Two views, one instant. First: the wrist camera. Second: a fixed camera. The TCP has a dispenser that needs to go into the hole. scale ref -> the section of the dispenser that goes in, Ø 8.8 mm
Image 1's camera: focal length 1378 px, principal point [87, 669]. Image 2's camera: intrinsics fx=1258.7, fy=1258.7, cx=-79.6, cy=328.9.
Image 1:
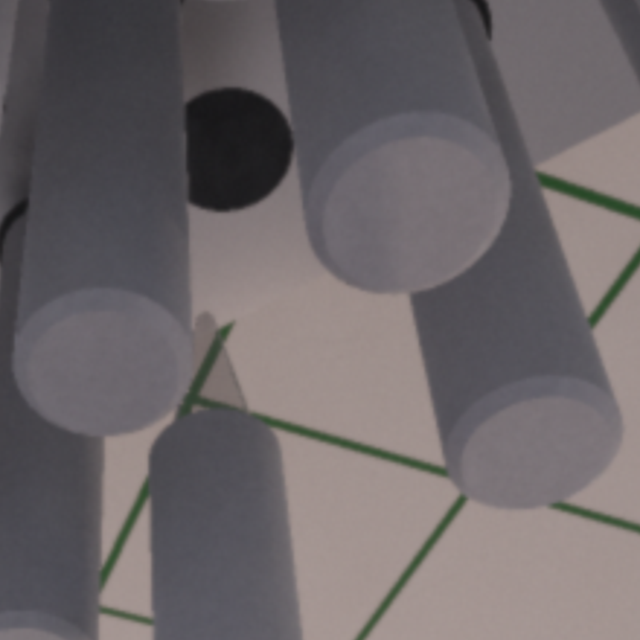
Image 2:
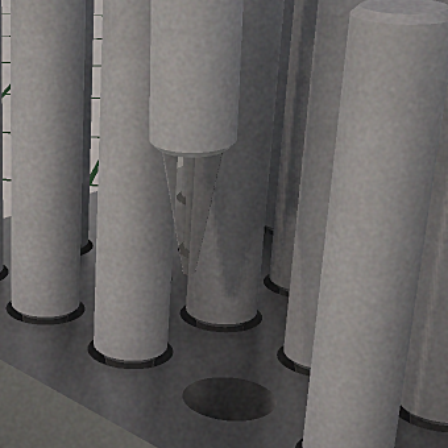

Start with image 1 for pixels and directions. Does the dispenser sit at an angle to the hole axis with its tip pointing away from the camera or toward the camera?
toward
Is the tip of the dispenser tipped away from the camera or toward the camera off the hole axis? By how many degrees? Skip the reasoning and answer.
toward, 2°
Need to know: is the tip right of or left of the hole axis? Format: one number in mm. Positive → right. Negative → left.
-3.2
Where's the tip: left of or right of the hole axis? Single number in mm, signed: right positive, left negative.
-3.2
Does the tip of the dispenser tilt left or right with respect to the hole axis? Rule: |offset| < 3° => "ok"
ok
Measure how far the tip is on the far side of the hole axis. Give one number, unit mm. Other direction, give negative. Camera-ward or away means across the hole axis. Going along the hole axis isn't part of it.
6.5
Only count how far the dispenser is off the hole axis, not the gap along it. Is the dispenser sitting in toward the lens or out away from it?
out
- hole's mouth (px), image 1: [226, 152]
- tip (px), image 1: [205, 319]
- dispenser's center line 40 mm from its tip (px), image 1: [225, 619]
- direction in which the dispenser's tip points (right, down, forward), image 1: [0.01, -0.78, 0.63]
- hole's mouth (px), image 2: [229, 398]
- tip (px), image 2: [189, 272]
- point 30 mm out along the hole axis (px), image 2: [243, 215]
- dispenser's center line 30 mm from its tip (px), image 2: [194, 75]
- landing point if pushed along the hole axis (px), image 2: [181, 393]
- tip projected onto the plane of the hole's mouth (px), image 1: [200, 209]
